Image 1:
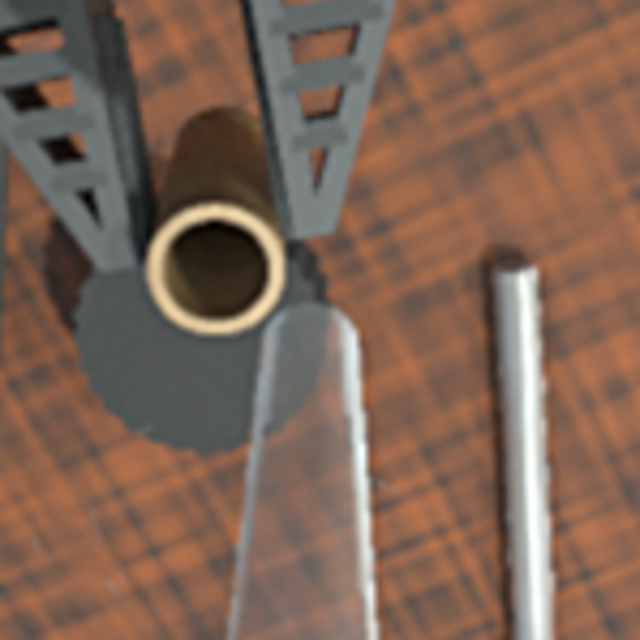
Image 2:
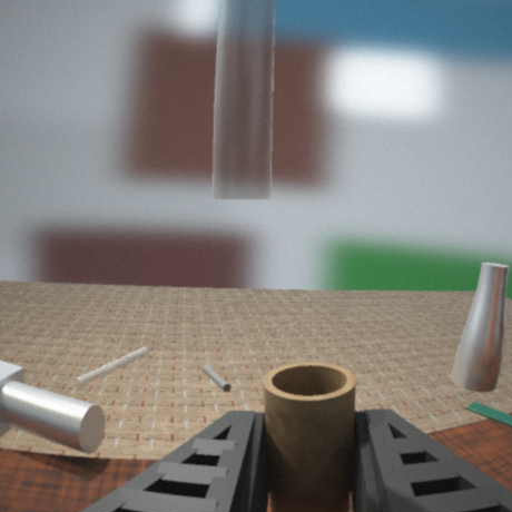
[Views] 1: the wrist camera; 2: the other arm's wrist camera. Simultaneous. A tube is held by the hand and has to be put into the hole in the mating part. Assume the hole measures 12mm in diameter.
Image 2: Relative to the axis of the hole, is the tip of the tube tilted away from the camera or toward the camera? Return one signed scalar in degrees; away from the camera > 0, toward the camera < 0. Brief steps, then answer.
If it were straight, the tube would be seen about 92° from end-on
It's seen about 90° from end-on
Its rear end leans 92 - 90 = 2° toward the camera, so its tip points away from the camera
So: 2

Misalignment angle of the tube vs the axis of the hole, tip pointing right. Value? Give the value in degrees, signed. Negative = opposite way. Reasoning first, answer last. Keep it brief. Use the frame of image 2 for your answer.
Tip at [241, 199]
20 mm back along its center line: [244, 67]
If it were straight, that would be at [240, 69]
The difference has a component of 4.3 px right
At about 6.66 px/mm, that's 4.3 / 6.66 = 0.6 mm
Its rear end leans asin(0.6 / 20) = 2° that way, so its tip points left
So: -2
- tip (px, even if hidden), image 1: [309, 343]
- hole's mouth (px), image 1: [215, 270]
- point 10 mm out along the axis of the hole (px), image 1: [213, 301]
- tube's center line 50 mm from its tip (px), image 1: [302, 622]
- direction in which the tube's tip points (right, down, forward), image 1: [0.07, -0.28, 0.96]
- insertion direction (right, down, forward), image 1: [0.03, -0.31, 0.95]
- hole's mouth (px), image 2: [309, 379]
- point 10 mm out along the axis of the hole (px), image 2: [308, 319]
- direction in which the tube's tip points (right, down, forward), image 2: [-0.01, 0.98, 0.17]
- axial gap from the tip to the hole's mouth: 28.2 mm
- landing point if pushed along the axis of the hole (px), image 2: [249, 381]
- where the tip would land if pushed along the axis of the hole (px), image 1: [300, 249]

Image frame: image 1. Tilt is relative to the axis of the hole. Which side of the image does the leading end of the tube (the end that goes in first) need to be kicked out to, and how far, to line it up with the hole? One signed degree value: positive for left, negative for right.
2°

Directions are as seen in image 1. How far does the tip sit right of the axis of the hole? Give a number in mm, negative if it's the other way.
9.2

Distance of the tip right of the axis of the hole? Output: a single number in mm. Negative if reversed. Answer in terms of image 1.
9.2
